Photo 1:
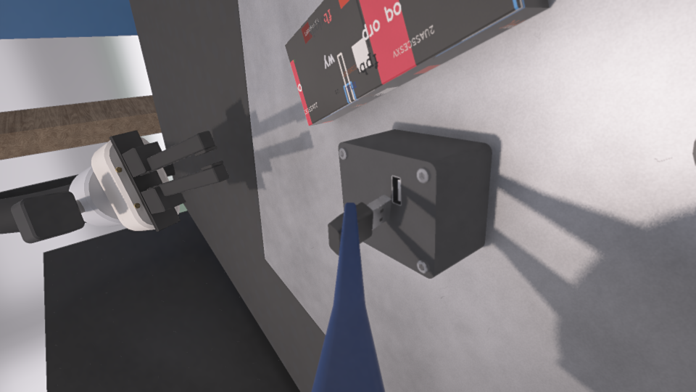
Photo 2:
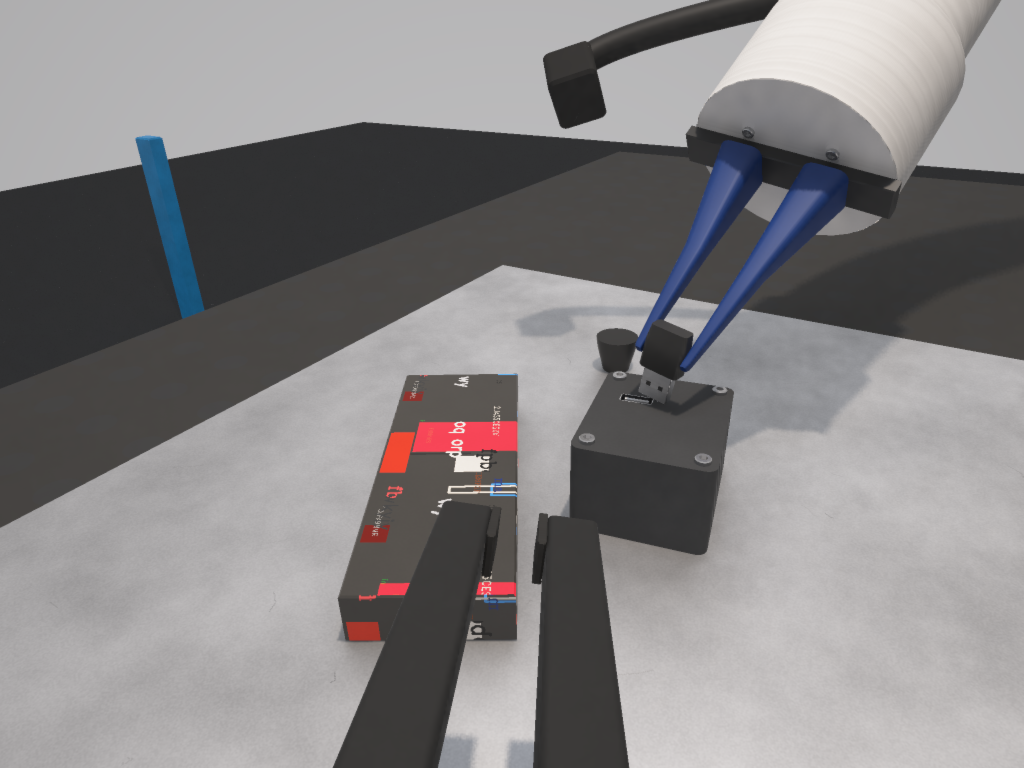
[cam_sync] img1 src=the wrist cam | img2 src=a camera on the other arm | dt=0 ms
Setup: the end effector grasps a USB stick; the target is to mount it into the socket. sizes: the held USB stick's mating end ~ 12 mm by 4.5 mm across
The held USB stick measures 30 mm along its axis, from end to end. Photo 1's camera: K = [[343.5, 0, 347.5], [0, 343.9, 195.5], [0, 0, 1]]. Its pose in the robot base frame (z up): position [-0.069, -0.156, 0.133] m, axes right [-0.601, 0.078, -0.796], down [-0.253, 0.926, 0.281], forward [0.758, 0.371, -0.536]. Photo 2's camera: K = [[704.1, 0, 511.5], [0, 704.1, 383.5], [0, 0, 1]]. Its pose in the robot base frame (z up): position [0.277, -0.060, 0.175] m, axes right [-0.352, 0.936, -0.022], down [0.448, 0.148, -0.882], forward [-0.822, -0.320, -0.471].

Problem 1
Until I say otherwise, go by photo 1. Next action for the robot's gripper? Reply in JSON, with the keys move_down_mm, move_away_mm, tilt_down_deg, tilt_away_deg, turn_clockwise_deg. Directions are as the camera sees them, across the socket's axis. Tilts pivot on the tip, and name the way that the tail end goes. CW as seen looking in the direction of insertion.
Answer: {"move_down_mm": -4.9, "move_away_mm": -5.4, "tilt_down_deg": -9, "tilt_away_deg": -4, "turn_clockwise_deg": -19}
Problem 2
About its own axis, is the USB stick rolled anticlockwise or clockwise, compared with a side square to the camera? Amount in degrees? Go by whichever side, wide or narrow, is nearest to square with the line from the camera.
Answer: Anticlockwise, 35°
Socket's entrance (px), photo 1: (396, 190)
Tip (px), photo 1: (387, 206)
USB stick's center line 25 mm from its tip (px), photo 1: (343, 234)
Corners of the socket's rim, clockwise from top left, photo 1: (392, 175), (400, 178), (400, 205), (392, 202)
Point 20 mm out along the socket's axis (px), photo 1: (360, 204)
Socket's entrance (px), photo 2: (636, 399)
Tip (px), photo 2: (653, 396)
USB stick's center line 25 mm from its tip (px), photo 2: (669, 340)
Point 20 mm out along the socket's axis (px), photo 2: (639, 354)
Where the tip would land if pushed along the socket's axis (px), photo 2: (652, 404)
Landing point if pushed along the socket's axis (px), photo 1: (393, 204)
